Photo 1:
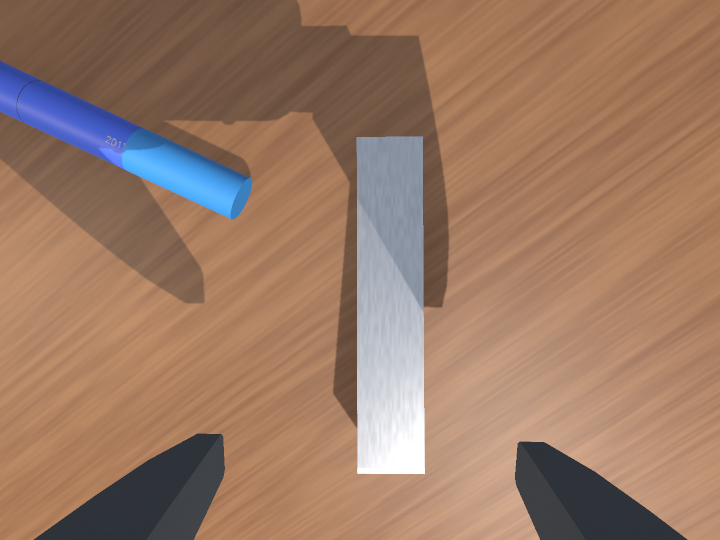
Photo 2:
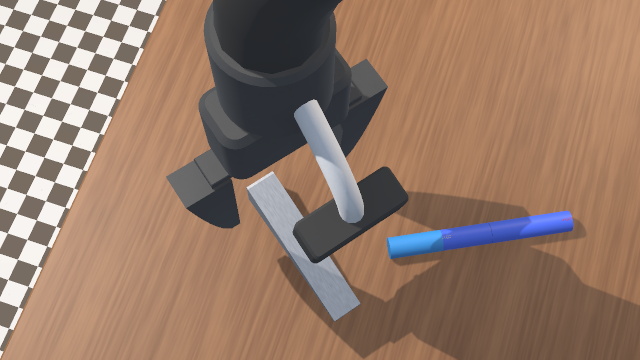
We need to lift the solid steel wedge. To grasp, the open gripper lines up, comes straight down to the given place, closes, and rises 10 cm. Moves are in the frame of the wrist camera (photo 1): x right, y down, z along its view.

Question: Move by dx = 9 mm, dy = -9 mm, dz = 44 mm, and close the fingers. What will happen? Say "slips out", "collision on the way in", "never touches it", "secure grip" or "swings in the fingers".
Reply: secure grip

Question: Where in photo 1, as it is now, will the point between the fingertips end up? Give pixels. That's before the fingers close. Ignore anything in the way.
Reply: (390, 382)

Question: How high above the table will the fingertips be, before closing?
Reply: 7 mm
